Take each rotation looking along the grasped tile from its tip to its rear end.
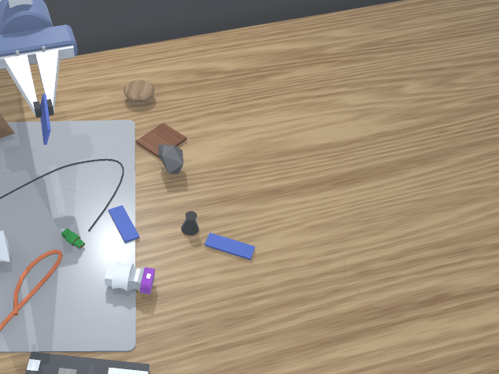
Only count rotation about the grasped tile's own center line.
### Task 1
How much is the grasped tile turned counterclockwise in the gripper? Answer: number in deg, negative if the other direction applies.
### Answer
-19
